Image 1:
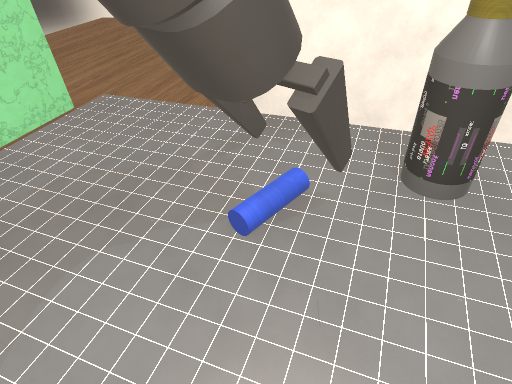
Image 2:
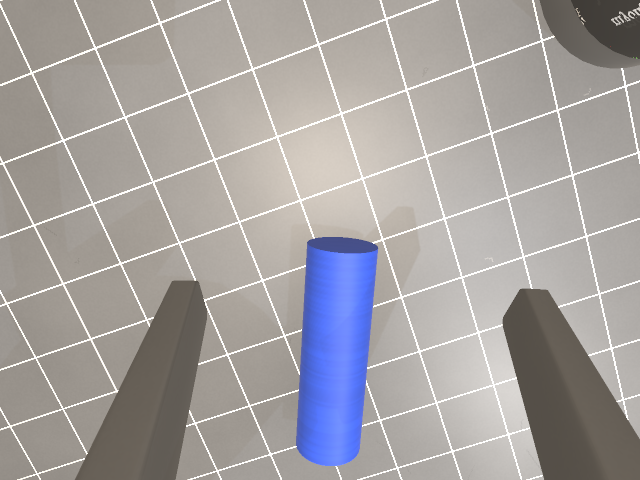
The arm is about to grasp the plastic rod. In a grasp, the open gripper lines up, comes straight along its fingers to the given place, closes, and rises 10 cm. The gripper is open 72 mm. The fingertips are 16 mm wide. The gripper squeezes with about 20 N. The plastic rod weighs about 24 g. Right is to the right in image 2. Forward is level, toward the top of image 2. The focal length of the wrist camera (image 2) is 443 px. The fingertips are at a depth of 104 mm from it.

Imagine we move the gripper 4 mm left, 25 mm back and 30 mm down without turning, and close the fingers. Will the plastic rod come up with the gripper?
Yes.

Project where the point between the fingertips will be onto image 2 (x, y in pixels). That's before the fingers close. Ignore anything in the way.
(334, 344)

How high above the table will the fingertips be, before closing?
17 mm

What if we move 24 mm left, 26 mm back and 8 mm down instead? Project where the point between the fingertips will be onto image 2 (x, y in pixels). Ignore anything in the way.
(262, 384)
